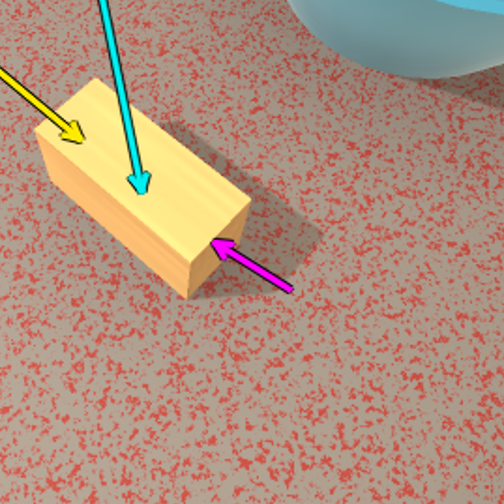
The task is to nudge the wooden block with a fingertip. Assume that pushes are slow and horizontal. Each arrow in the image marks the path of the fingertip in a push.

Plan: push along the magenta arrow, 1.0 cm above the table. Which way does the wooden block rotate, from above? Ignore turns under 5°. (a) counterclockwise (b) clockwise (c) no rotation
c
